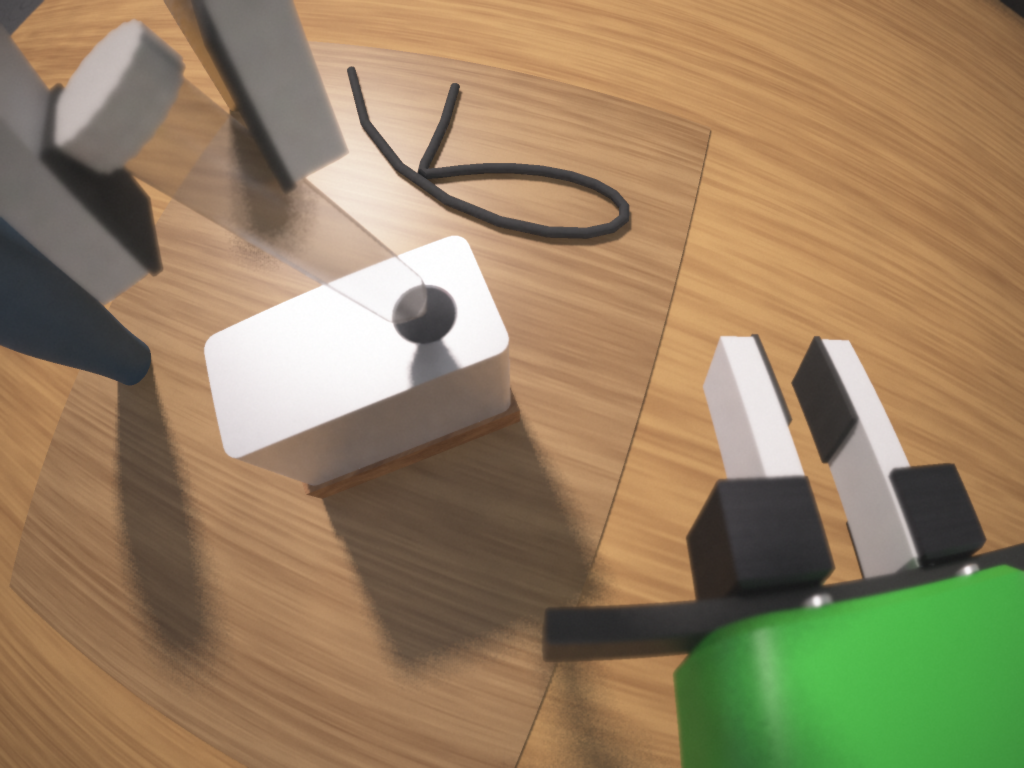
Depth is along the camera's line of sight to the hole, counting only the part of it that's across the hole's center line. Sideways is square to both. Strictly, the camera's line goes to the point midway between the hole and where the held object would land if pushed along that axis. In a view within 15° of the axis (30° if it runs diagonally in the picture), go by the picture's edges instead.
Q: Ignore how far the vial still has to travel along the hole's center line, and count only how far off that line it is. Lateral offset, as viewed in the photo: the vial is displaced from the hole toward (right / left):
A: Left

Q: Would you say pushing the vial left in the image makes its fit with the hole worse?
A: Yes

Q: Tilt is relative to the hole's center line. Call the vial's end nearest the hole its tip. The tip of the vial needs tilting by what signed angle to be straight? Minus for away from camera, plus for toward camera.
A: +1.9°

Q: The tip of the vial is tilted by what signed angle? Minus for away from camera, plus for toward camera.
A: -1.9°

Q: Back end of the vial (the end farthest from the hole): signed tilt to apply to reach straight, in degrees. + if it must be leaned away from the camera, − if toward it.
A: 1.9°

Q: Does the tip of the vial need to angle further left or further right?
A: Further left

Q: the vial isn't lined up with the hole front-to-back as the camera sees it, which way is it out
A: forward, toward the camera

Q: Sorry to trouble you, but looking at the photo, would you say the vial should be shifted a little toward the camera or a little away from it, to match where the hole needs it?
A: away

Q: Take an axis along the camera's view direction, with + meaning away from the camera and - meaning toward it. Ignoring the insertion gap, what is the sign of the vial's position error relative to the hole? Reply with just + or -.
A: -
